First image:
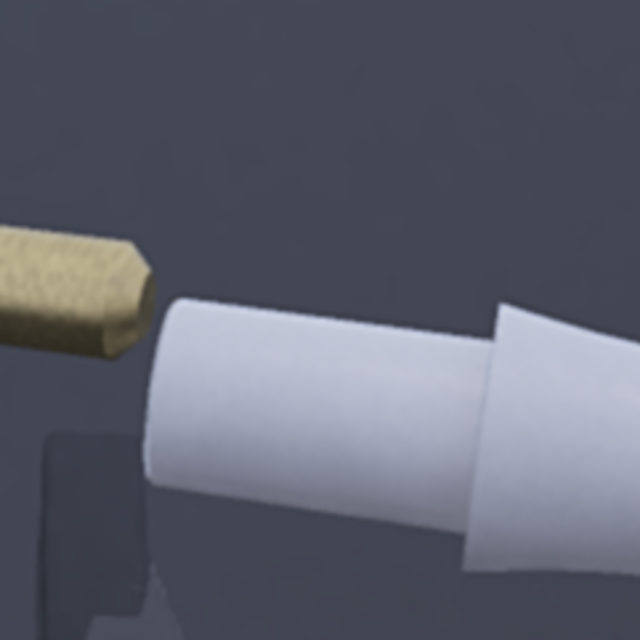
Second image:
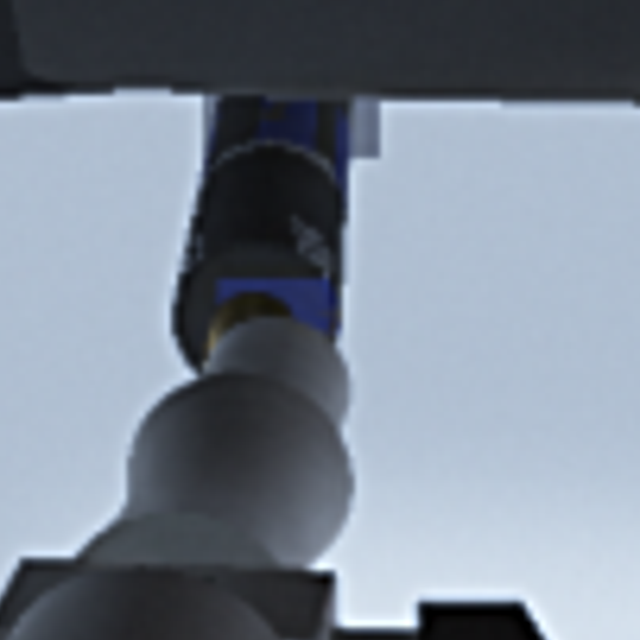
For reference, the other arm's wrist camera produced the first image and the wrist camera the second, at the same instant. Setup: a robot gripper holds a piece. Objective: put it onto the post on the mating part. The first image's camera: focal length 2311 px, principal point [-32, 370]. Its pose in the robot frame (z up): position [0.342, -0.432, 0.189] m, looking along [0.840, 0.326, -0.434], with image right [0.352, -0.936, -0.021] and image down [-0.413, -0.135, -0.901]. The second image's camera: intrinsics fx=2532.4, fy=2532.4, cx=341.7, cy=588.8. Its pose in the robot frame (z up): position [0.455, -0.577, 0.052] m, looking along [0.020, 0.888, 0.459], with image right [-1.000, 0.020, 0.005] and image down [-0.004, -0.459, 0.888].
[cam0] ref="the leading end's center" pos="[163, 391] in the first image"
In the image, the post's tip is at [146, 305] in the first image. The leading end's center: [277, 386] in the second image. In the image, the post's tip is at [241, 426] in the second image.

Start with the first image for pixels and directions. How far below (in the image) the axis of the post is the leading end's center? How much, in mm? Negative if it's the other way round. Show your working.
Leading end at [163, 391], post at [146, 305]
Gap along the axis ≈ 2.0 mm
Pushed straight on, it lands at [131, 387]
Its miss has a component of 82.9 px down in the image
Scale that way ≈ 16.24 px/mm
Offset = 82.9 / 16.24 = 5.1 mm
So: 5.1
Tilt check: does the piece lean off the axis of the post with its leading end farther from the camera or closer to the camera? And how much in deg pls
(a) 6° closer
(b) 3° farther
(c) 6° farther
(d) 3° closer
a
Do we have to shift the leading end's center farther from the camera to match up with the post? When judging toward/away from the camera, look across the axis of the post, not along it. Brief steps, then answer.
The first image: leading end at [163, 391], post at [146, 305]
The second image: leading end at [277, 386], post at [241, 426]
Let g be the gap along the axis, d the offset away from the first image's camera, and s the offset downward in the first image
s ≈ 5.1 mm
In the first image it looks 1.7 mm out along the axis: 0.97 g + 0.26 d = 1.7
In the second image it looks 2.3 mm across the axis (right is positive): -0.95 d + 0.3 s = 2.3
Solving: g = 2.0 mm, d = -0.8 mm
So: Yes
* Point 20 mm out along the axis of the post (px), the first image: [472, 348]
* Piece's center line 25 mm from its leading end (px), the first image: [582, 452]
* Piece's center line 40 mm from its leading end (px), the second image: [190, 604]
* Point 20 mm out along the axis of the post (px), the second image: [226, 539]
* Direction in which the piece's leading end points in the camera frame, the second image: [0.11, -0.41, 0.90]
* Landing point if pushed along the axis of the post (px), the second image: [278, 376]
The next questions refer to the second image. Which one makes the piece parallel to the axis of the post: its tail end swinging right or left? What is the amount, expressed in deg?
Right, 6°
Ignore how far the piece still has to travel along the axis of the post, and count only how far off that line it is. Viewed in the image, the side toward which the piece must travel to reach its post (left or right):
Left
